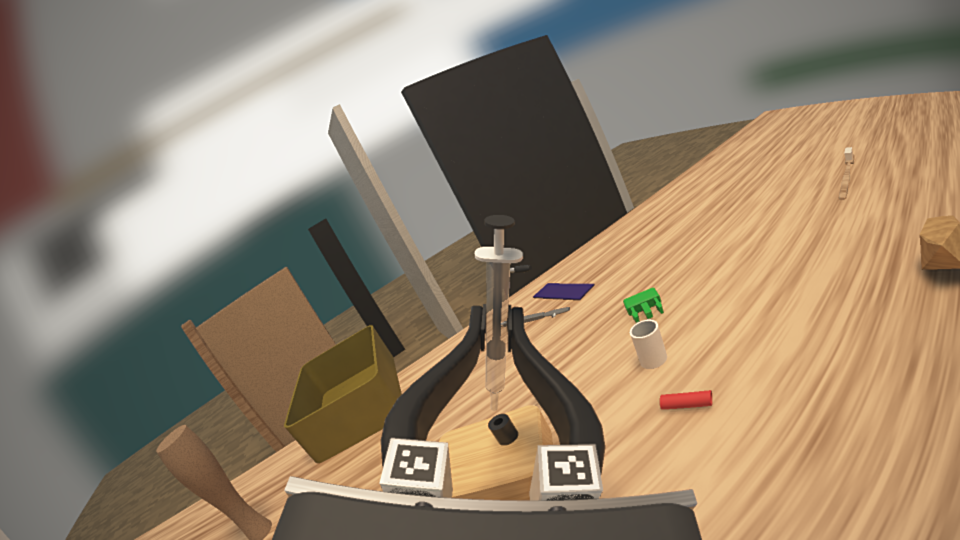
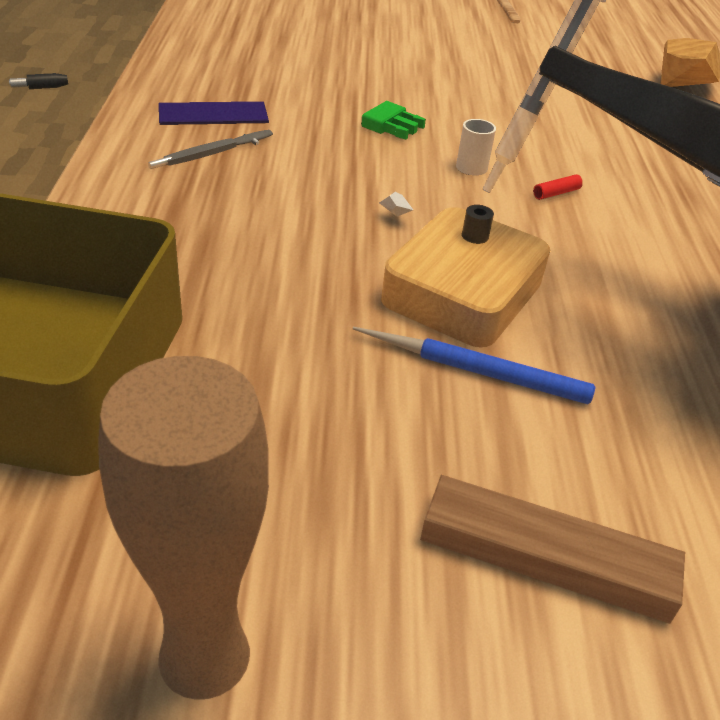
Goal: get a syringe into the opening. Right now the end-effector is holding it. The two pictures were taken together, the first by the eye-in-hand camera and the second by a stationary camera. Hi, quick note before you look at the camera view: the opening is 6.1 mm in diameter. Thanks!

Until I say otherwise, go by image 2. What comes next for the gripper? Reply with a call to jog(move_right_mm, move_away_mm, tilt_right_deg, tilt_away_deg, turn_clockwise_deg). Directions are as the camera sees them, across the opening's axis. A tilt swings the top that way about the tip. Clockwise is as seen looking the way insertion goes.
jog(-0.8, -2.2, -17, -23, 0)
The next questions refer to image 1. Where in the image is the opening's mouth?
(498, 421)
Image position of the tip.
(494, 408)
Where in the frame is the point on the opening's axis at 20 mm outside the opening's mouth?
(482, 397)
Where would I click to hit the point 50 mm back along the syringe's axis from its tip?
(496, 338)
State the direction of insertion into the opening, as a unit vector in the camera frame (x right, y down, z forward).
[0.44, 0.85, 0.30]
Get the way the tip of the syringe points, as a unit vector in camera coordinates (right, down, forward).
[0.00, 0.87, 0.49]
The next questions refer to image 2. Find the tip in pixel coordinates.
(486, 191)
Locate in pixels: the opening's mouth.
(480, 211)
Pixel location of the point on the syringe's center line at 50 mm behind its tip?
(539, 90)
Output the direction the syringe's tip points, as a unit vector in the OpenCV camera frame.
[-0.43, 0.84, 0.34]
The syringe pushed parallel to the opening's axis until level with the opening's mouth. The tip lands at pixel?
(482, 209)
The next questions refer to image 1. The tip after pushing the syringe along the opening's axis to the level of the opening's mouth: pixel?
(502, 420)
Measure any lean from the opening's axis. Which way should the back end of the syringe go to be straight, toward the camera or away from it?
Away from the camera, by 19°.
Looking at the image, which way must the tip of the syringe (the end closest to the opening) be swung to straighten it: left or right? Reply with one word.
right
